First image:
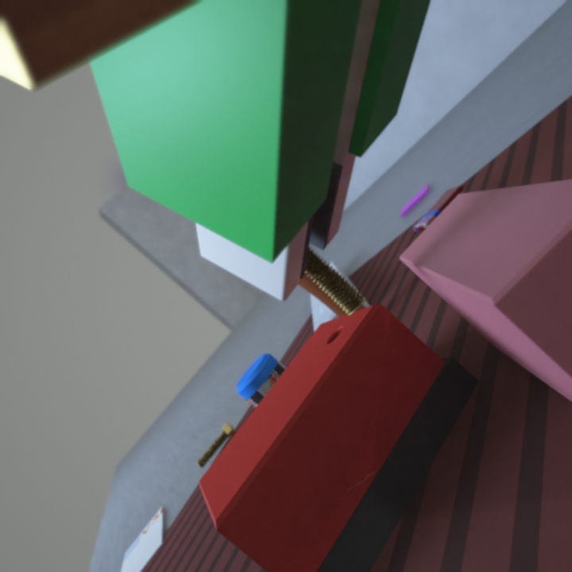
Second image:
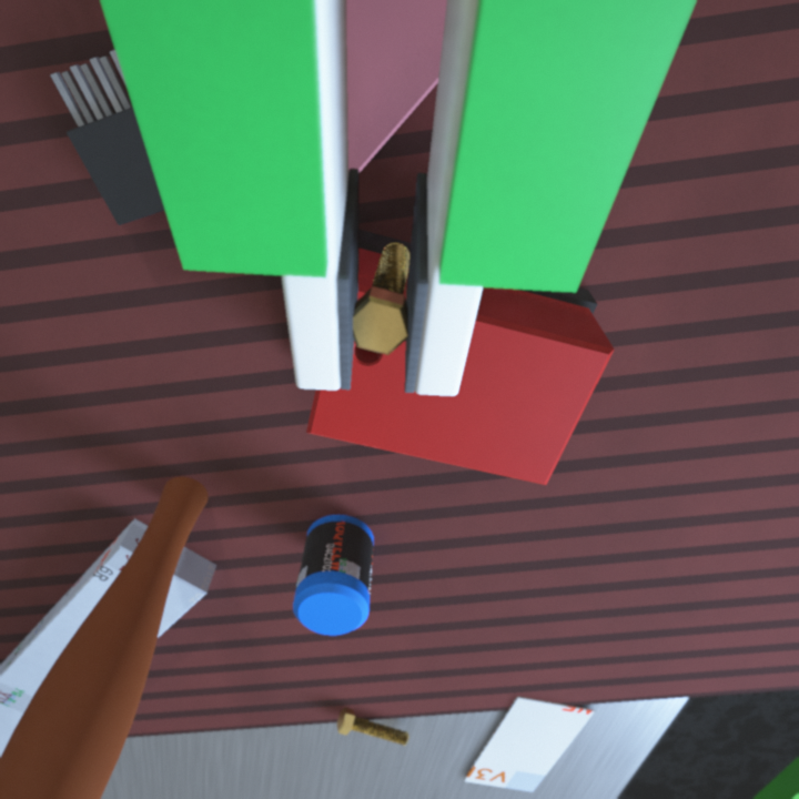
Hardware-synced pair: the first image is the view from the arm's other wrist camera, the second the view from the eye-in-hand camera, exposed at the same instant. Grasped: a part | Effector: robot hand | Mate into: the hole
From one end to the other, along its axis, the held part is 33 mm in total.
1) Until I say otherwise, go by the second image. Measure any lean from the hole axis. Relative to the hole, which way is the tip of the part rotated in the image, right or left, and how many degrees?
Right, 3 degrees
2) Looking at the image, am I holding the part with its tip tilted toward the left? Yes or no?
No
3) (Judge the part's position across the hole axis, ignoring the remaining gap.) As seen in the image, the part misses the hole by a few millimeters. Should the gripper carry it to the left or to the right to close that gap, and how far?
To the left, 4.1 mm
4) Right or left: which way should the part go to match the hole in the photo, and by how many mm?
Left, 4.1 mm
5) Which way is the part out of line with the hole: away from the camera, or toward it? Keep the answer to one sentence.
It is out of line toward the camera.
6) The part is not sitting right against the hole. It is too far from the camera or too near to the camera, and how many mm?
Too near to the camera, by 26.3 mm.
